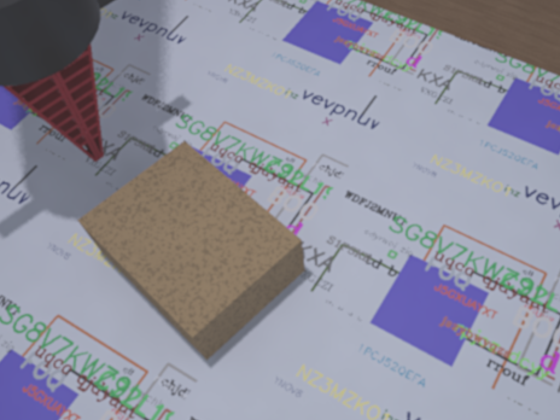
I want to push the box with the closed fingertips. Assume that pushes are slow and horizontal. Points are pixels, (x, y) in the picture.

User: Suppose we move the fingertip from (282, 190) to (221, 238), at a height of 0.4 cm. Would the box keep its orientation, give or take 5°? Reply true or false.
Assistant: true
